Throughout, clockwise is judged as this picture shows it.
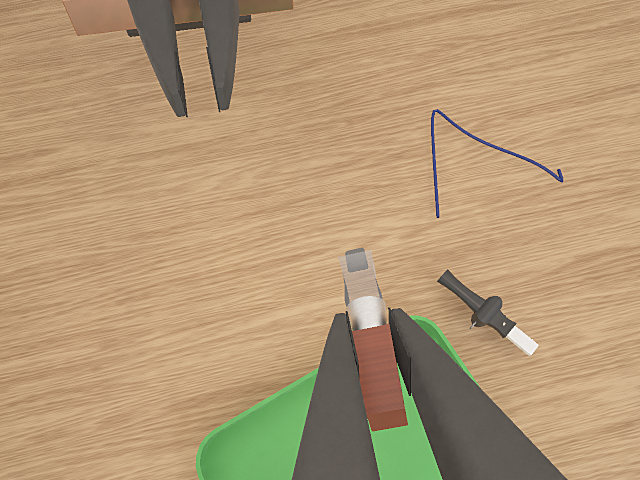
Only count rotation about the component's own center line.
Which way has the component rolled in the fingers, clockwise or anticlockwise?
Anticlockwise
